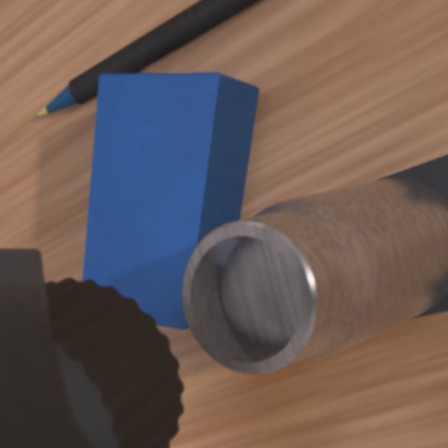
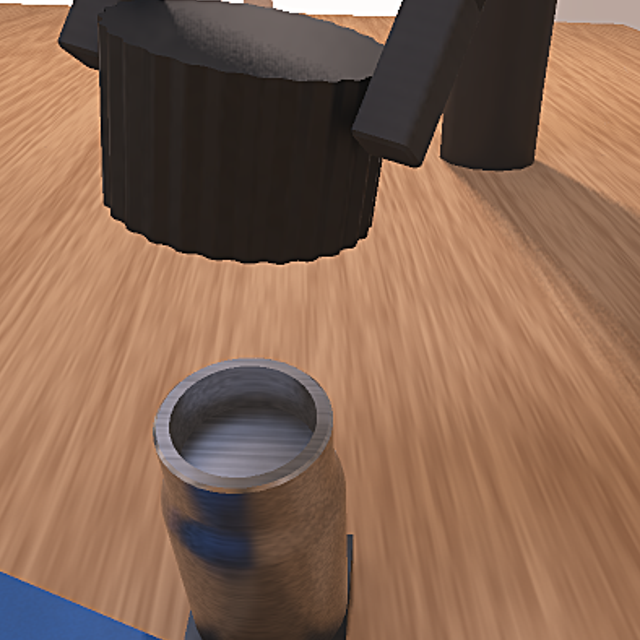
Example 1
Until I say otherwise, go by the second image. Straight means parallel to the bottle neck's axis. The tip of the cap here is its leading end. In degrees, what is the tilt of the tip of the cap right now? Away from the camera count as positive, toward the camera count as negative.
-11°
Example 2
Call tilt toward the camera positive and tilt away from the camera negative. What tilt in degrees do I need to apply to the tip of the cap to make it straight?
-11°
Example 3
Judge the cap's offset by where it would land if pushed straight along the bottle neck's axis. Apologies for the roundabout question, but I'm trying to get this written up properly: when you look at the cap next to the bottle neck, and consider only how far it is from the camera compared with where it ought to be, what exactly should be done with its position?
Move it farther from the camera
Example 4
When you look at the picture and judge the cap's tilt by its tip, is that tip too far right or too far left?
The tip is too far left.
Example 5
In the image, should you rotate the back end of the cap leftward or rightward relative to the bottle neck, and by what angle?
Leftward, 10°
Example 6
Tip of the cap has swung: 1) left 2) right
1
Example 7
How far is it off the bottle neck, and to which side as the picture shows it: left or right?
4.3 mm to the right
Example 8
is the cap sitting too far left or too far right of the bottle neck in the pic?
too far right
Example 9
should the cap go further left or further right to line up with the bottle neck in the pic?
further left
